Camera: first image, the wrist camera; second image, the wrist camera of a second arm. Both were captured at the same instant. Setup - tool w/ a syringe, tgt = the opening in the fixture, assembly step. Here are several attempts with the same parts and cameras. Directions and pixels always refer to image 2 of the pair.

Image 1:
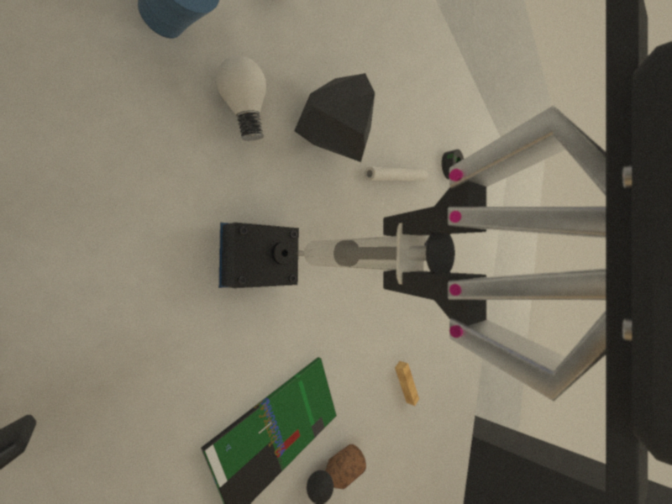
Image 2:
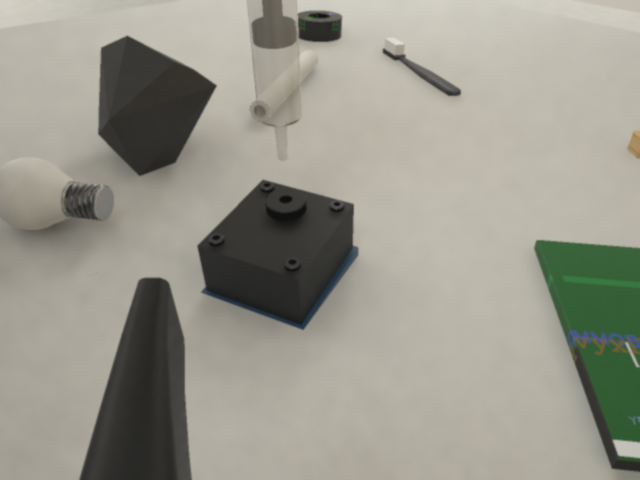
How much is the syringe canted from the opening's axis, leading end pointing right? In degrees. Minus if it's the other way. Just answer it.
0

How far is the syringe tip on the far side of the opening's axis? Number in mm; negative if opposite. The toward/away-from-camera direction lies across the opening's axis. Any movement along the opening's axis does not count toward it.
0.0

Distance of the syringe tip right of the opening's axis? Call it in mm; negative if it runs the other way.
0.0
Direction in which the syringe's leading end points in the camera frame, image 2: [0.02, 0.76, 0.64]
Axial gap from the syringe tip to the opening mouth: 20.0 mm

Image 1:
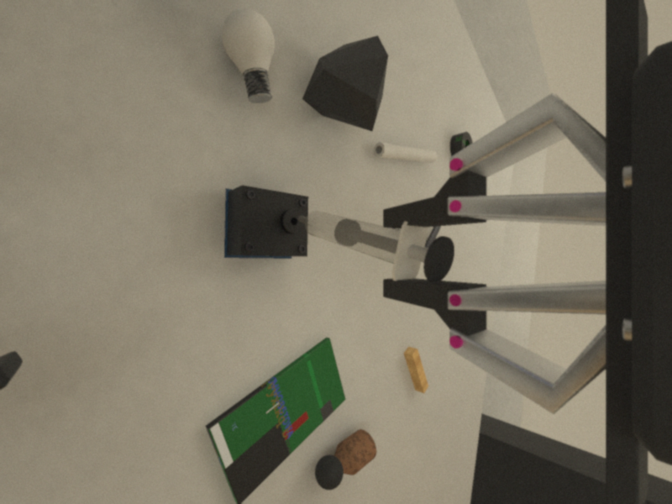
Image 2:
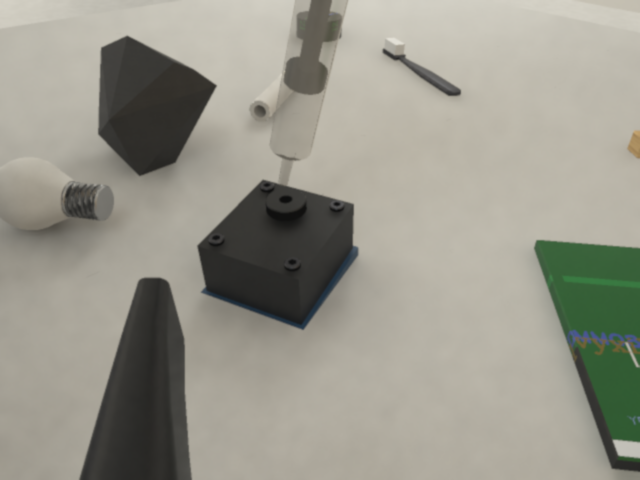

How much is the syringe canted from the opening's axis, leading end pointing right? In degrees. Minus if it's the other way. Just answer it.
-12

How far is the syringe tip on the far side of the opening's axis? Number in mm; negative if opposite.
1.0

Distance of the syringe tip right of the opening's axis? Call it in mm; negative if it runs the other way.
-0.7
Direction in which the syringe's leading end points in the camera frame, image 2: [-0.21, 0.68, 0.70]
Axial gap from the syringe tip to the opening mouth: 7.5 mm

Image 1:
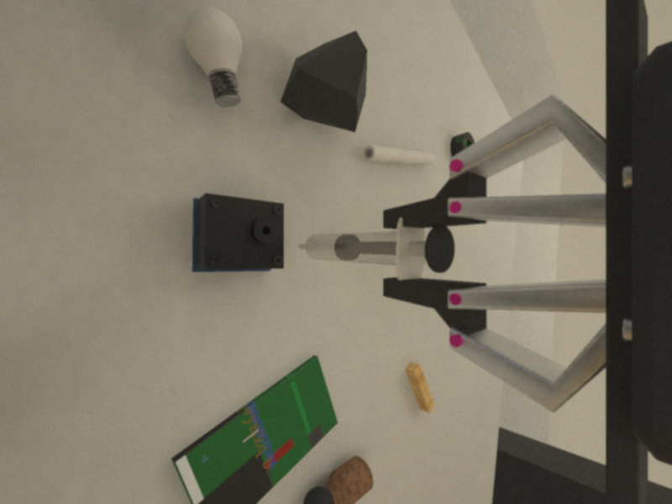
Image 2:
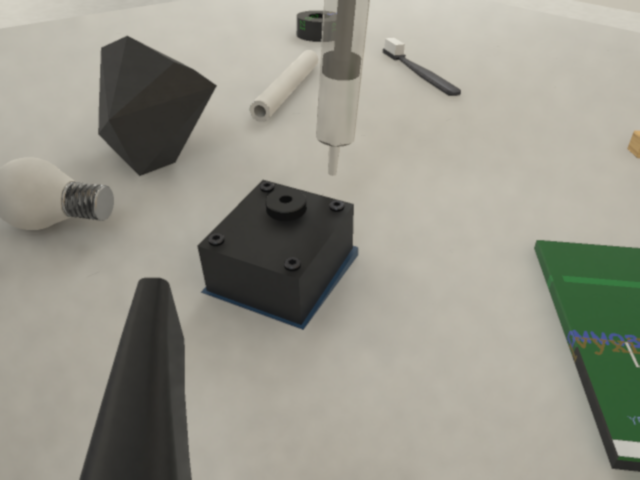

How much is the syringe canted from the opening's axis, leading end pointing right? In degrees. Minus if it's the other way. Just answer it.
-4

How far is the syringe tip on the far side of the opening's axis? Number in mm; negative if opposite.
18.0

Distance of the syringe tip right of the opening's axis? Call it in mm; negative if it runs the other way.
20.3
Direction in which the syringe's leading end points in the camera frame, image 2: [-0.06, 0.76, 0.64]
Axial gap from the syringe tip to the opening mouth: 0.3 mm

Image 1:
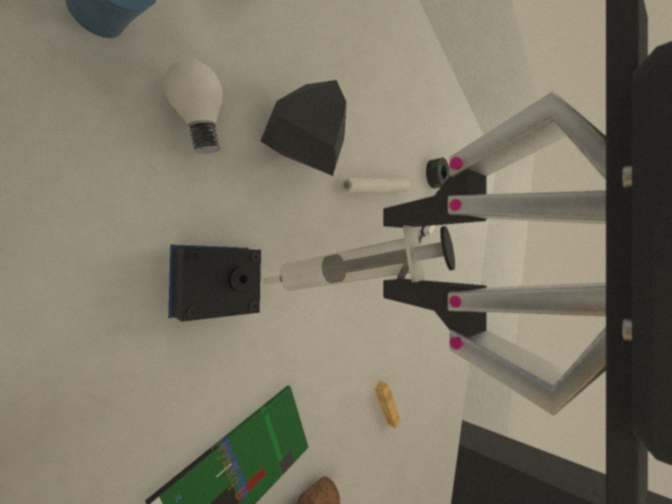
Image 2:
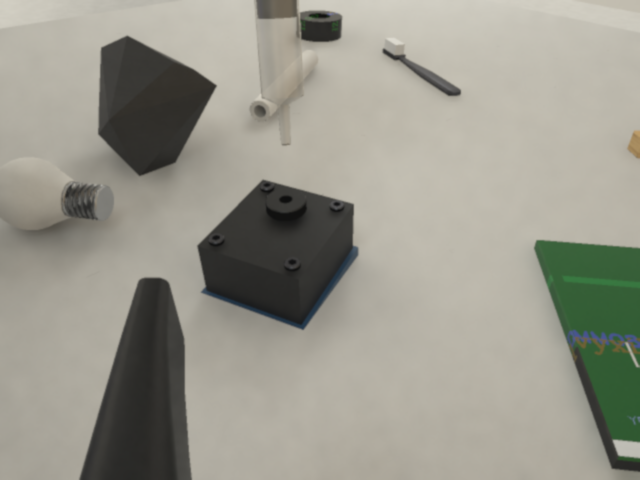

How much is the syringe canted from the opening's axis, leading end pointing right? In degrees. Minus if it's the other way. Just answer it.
0

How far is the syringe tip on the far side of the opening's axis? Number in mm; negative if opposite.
3.2

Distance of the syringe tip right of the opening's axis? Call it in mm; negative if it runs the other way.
1.6
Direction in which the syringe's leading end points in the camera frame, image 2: [0.05, 0.95, 0.32]
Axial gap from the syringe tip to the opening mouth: 24.2 mm

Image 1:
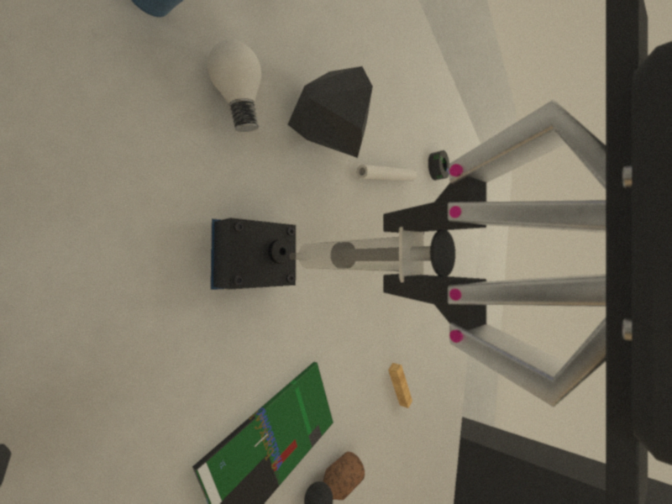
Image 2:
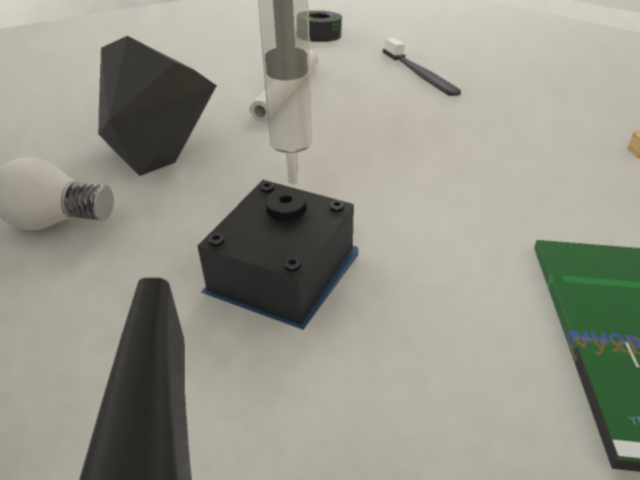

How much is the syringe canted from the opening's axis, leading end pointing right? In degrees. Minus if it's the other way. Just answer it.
0

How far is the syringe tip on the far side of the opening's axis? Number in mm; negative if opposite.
-0.8

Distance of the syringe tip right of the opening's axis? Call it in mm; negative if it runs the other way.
3.6
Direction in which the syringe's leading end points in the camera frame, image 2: [0.02, 0.76, 0.64]
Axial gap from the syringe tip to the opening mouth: 9.2 mm
